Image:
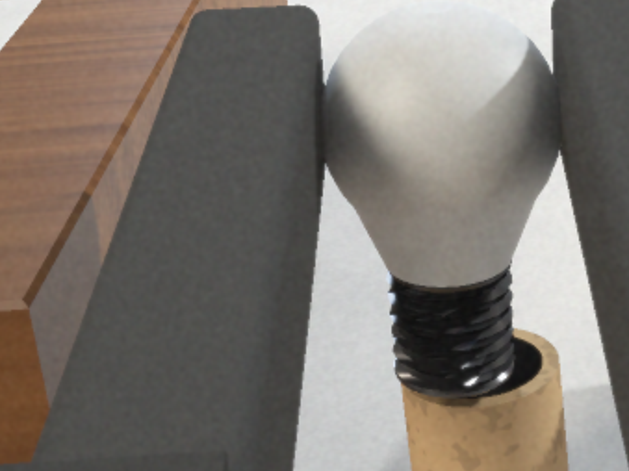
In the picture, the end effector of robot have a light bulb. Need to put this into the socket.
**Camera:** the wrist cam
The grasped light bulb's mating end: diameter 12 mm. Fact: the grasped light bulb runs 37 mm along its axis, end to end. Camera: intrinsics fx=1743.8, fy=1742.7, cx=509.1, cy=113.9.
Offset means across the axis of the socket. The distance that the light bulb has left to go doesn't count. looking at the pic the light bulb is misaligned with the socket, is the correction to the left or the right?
to the right
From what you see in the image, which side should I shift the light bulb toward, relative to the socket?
The right
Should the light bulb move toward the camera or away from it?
away
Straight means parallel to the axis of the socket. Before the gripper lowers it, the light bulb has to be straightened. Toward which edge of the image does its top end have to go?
Left
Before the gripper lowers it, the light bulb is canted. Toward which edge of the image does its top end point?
Right
